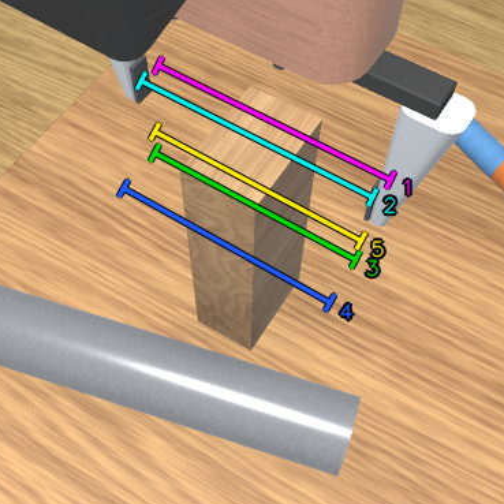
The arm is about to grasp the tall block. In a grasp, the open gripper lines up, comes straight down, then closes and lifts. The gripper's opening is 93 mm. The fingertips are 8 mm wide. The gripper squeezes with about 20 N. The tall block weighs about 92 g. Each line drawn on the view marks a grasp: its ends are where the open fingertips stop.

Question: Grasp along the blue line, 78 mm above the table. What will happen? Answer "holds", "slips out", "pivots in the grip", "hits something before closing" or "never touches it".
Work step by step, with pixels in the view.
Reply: Open fingertips: (123, 188) and (329, 302)
Way in: clear.
The fingers overlap it by 34 mm from their tips.
Width at the pads: 29 mm
Once gripped, the pads press on it head-on.
Weight: about 92 g
Center of mass: (250, 235), 22 mm horizontally from the middle of where it's gripped
The pads can hold that.
Answer: holds
